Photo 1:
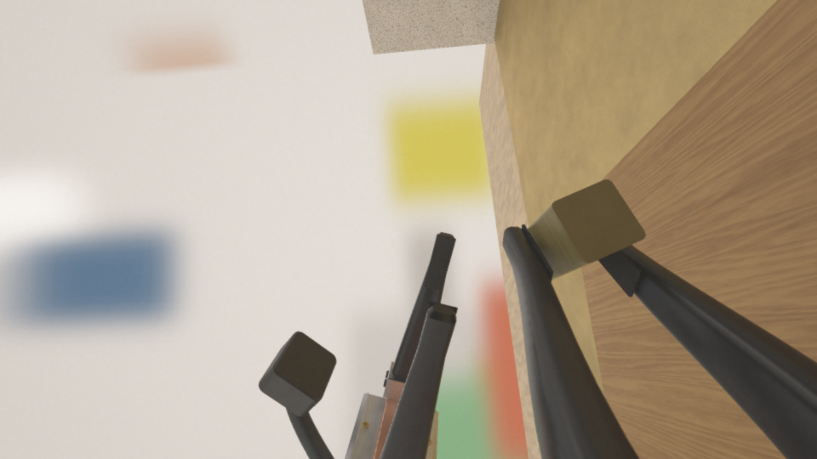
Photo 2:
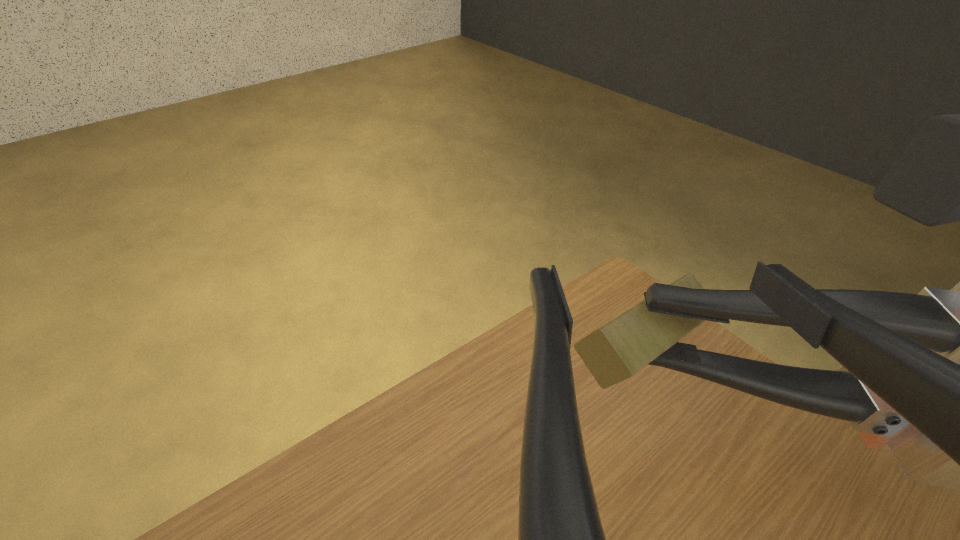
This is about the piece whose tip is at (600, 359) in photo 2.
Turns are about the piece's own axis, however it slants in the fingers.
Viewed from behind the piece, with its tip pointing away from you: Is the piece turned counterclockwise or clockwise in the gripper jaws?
counterclockwise
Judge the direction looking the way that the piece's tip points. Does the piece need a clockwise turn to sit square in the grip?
yes
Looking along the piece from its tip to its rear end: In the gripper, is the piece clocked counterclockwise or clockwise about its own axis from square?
clockwise
